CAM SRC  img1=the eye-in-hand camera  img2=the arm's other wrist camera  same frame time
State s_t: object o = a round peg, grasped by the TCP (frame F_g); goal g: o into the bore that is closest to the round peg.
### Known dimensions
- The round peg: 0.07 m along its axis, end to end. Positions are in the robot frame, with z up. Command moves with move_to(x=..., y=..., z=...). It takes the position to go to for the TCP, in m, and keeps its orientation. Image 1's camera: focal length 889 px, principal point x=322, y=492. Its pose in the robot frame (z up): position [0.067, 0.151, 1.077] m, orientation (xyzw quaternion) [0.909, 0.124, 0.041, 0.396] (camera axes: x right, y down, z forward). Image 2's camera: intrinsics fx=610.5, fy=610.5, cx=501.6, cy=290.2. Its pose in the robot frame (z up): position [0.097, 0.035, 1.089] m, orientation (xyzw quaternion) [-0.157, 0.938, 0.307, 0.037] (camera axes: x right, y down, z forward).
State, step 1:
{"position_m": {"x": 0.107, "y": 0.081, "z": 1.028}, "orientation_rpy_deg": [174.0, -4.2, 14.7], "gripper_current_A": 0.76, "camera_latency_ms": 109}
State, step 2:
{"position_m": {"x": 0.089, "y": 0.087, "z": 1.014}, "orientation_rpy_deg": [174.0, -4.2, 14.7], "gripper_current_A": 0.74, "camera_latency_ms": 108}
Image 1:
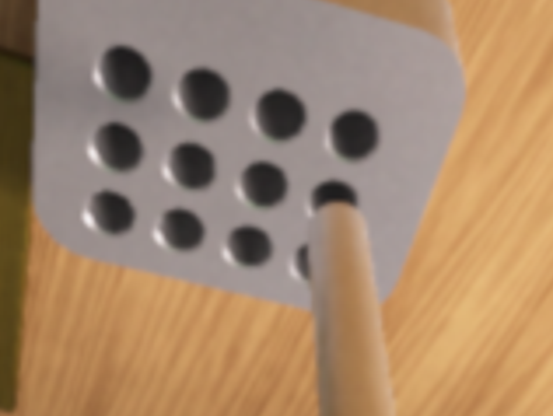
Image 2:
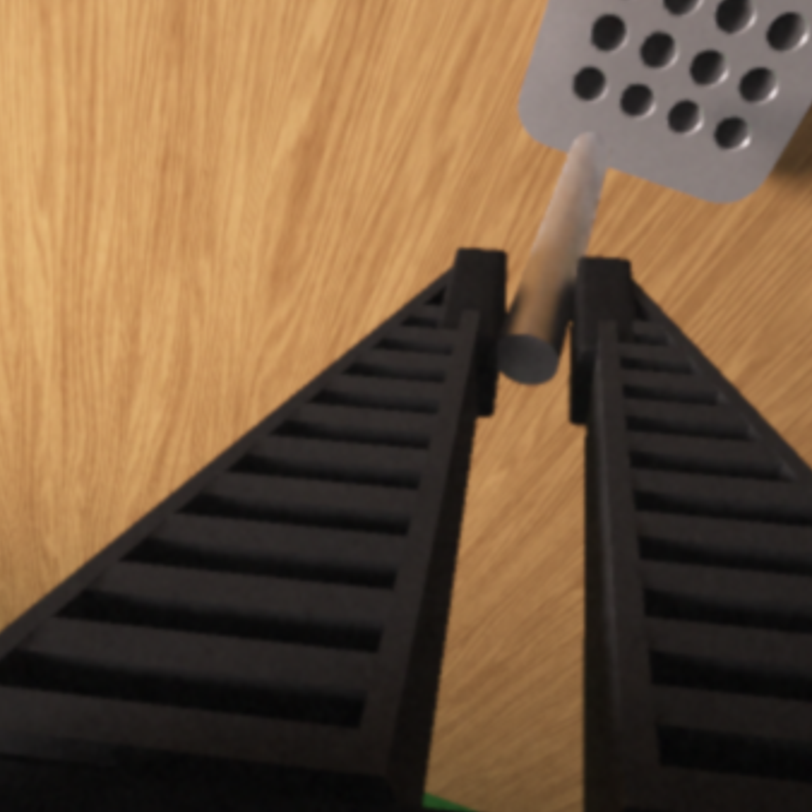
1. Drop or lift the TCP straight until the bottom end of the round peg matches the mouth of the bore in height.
move_to(x=0.089, y=0.087, z=0.977)

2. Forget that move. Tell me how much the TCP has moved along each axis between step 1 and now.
{"x": -0.018, "y": 0.006, "z": -0.014}

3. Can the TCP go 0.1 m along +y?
move_to(x=0.089, y=0.187, z=1.014)
